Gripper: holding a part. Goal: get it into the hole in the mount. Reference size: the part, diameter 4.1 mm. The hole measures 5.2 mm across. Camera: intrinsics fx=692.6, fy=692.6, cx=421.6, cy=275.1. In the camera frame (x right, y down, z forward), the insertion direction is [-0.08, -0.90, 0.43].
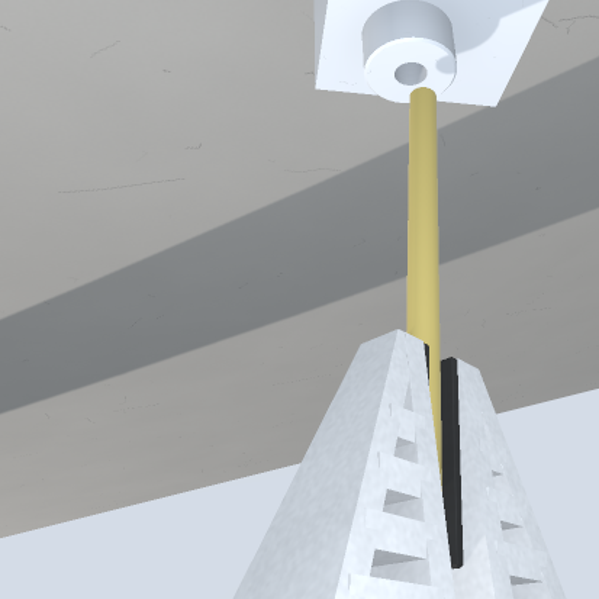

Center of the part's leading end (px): (422, 97)
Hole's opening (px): (410, 74)
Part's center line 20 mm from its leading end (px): (423, 201)
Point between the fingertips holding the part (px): (422, 357)
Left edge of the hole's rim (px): (394, 75)
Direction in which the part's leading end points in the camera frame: [0.00, -0.85, 0.52]
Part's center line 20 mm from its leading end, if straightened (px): (433, 209)
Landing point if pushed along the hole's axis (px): (420, 74)

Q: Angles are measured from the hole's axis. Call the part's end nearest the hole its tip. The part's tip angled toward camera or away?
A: away

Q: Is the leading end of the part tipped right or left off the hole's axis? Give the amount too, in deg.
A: 4 degrees right

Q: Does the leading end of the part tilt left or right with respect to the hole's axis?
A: Right

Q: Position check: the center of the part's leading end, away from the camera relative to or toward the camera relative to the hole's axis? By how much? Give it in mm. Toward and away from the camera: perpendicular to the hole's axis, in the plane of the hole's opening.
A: 0 mm

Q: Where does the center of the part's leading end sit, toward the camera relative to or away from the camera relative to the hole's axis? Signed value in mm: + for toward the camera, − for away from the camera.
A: 0
